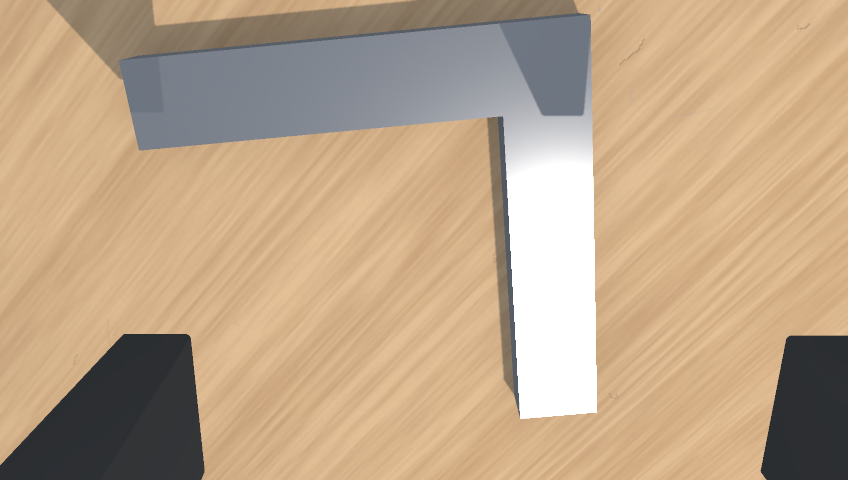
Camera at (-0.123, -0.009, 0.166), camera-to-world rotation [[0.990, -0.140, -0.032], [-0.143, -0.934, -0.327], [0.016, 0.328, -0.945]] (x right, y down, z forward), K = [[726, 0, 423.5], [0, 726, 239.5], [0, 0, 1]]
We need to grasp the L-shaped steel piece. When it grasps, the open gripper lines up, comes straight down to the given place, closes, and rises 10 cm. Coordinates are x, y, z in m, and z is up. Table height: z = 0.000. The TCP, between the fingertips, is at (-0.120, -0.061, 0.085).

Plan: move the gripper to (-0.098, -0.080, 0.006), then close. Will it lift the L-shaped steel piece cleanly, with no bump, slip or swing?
Yes.

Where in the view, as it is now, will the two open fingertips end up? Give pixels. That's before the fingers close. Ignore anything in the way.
(401, 284) and (710, 285)

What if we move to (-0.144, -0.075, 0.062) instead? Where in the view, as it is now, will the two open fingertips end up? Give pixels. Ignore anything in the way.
(120, 425) and (568, 426)

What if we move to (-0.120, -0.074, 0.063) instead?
(255, 405) and (709, 405)

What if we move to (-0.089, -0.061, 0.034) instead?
(429, 241) and (811, 243)

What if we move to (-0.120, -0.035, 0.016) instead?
(260, 118) and (618, 120)

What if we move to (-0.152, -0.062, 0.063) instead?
(44, 364) and (511, 365)
